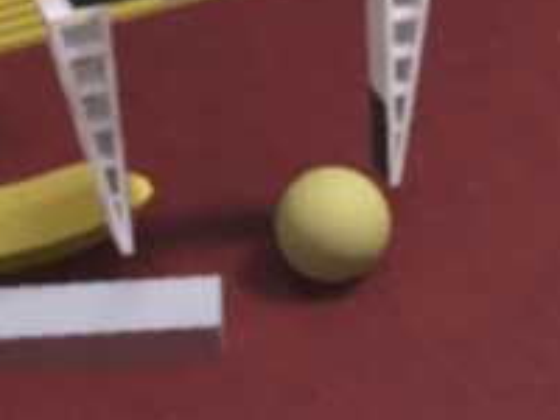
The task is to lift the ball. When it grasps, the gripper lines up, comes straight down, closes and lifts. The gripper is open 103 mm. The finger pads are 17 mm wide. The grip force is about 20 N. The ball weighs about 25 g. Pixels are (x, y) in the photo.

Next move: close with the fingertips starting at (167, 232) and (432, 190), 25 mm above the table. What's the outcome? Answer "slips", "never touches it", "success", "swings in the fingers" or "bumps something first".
success
